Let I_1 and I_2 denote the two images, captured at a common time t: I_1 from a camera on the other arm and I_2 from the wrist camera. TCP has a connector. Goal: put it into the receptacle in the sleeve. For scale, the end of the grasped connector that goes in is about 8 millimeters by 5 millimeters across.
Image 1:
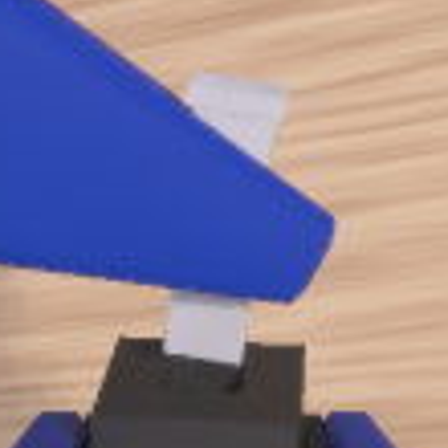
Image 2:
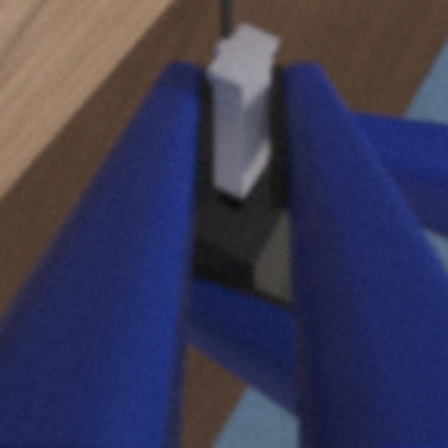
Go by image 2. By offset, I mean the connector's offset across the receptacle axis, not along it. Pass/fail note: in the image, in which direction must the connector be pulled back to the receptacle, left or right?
Left
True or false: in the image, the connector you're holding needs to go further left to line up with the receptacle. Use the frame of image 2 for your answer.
True
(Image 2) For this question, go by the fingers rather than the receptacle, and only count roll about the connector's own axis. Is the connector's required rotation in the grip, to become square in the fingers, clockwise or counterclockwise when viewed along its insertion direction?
Counterclockwise
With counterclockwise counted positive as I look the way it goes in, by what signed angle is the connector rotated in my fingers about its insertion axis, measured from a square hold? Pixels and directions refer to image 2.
-30°
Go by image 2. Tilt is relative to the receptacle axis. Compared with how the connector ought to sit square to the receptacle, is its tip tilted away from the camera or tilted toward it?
Toward it
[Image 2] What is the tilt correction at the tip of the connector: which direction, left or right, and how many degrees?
Right, 3°
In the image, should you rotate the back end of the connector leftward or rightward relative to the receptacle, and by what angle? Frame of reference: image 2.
Leftward, 3°
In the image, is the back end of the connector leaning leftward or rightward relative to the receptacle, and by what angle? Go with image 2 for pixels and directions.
Rightward, 3°
